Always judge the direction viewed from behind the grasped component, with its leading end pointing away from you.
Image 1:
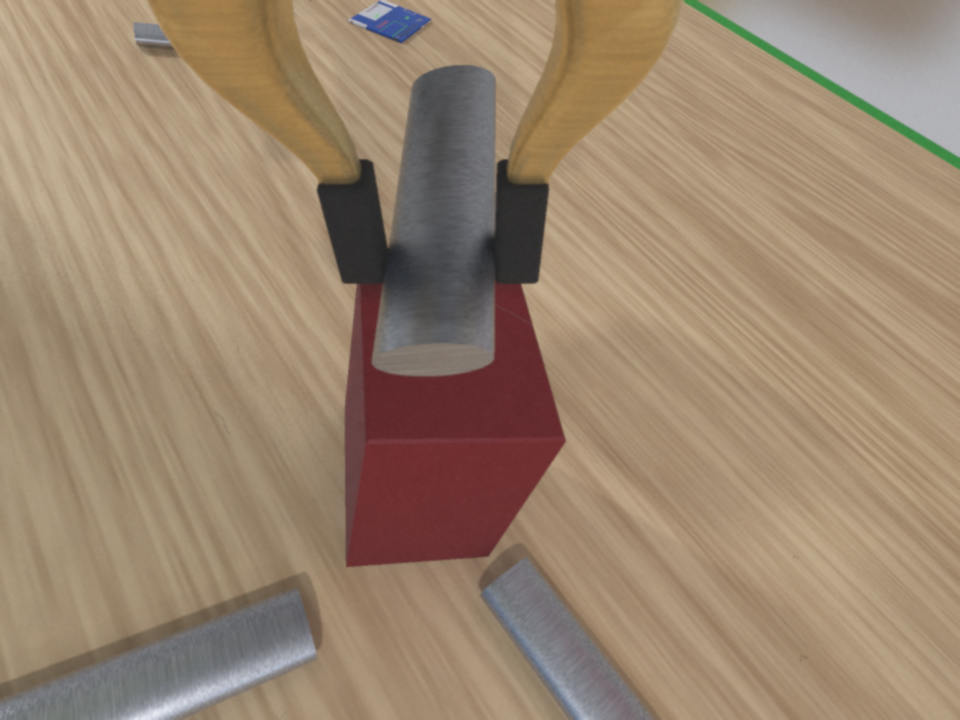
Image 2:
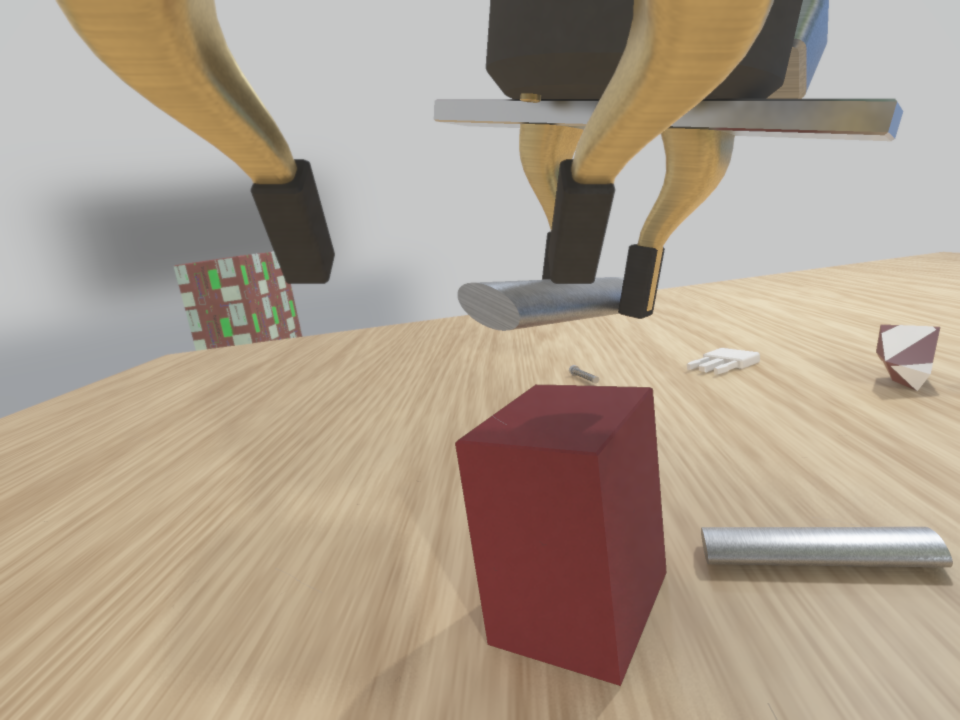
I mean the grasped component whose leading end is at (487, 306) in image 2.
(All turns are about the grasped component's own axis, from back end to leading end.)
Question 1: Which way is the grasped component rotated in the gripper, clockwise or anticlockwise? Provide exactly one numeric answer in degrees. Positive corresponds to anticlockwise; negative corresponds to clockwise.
+9
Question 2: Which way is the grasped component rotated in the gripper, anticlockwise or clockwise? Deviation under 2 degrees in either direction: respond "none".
Anticlockwise
